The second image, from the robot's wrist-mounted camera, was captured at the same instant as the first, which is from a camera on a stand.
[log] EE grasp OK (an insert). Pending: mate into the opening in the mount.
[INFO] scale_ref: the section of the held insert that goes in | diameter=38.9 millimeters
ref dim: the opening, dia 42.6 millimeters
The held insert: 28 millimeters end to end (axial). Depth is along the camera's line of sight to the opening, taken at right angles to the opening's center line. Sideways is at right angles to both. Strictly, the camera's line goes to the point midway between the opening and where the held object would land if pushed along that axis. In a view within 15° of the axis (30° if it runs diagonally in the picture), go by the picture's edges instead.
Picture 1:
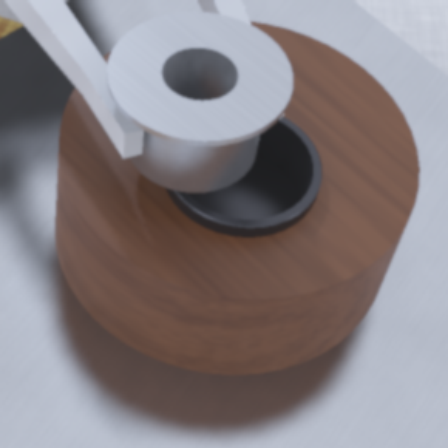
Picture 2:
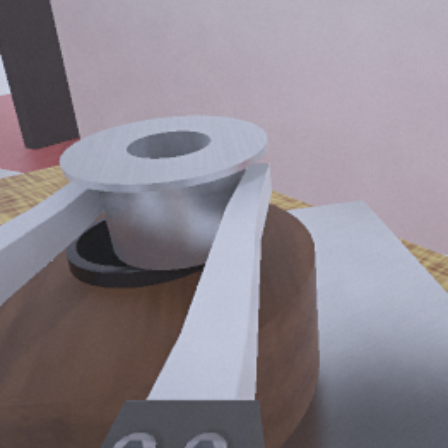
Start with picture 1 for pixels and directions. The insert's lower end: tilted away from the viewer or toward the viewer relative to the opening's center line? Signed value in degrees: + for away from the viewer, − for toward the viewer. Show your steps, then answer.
If it were straight, the insert would be seen about 42° from end-on
It's seen about 45° from end-on
Its back end leans 45 - 42 = 3° away from the viewer, so its lower end points toward the viewer
Answer: -3

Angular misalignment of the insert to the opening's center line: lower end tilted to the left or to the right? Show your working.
Lower end at (191,144)
20 mm back along its center line: (197,94)
If it were straight, that would be at (199,97)
The difference has a component of 2.7 px to the left
At about 3.5 px/mm, that's 2.7 / 3.5 = 0.8 mm
Its back end leans asin(0.8 / 20) = 2° that way, so its lower end points to the right
Answer: Right
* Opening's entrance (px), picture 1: (243,163)
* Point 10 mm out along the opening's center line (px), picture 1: (248,140)
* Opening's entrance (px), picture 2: (152,231)
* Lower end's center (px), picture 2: (185,232)
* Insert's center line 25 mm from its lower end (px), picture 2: (171,153)
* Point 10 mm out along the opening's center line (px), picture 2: (147,202)
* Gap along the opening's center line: 4.2 mm
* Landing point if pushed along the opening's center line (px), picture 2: (187,244)
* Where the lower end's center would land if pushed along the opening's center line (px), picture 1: (189,153)
